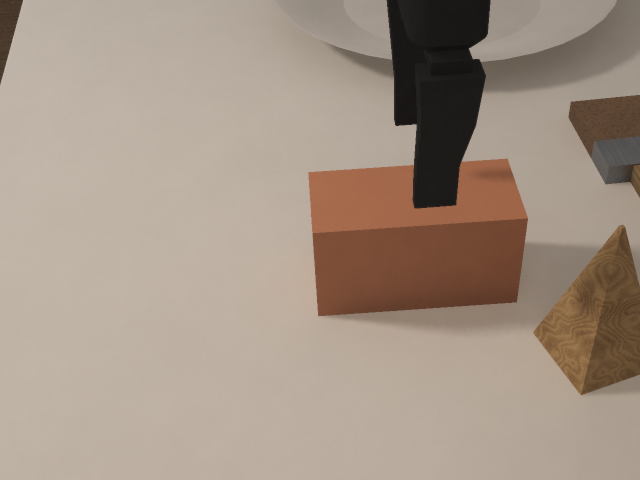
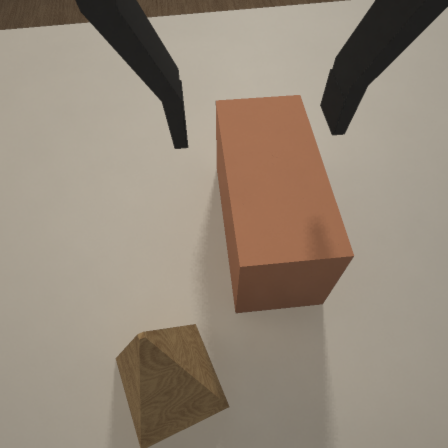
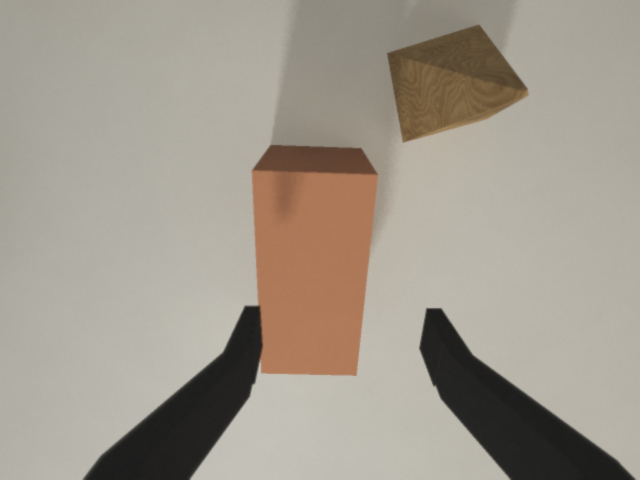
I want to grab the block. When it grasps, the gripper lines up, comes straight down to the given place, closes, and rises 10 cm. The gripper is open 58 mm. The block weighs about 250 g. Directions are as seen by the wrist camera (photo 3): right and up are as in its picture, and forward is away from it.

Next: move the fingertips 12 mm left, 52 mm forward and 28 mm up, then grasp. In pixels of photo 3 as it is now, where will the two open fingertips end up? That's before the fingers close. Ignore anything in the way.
[254, 246] and [368, 248]

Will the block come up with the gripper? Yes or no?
Yes

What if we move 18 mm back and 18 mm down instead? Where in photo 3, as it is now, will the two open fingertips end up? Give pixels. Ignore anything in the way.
[251, 398] and [439, 400]

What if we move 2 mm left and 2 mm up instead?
[256, 322] and [417, 324]

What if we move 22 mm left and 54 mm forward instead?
[235, 300] and [348, 302]

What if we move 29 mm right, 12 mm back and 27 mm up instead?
[343, 252] and [520, 255]

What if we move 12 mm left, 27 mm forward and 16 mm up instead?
[245, 275] and [377, 277]

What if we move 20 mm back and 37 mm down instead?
[250, 465] and [442, 467]

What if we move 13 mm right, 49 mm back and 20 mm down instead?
[282, 475] and [546, 477]
